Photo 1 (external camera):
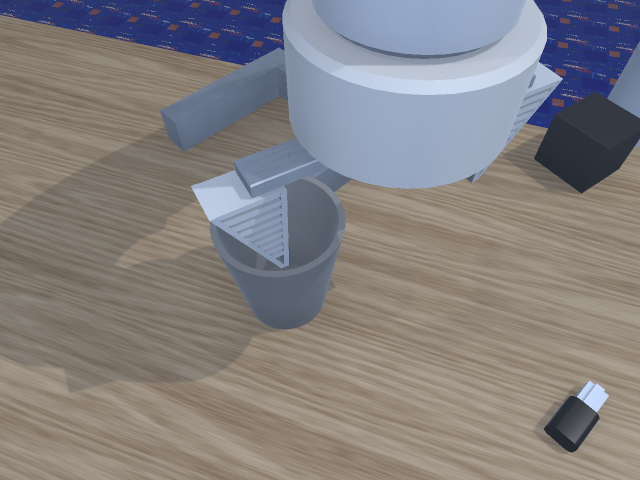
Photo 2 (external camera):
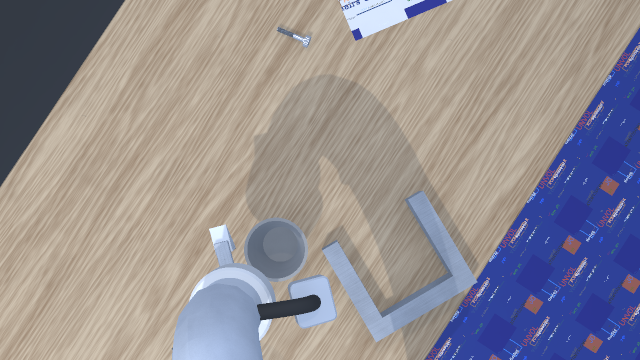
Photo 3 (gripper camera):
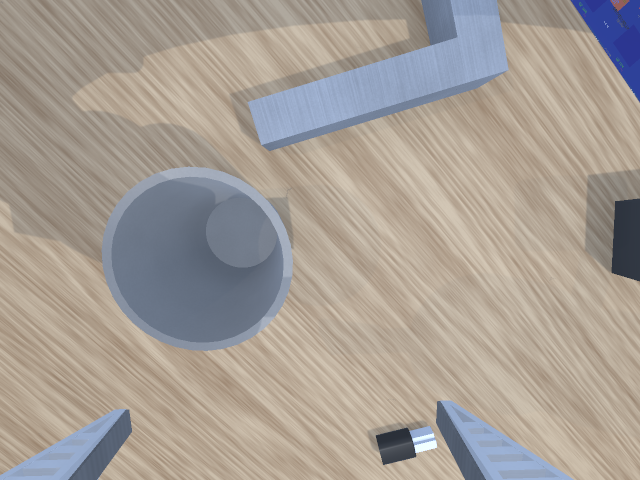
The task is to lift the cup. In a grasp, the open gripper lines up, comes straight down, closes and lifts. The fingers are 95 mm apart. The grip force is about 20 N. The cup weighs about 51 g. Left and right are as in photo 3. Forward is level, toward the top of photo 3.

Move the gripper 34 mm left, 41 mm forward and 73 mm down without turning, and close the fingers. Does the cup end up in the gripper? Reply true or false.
true
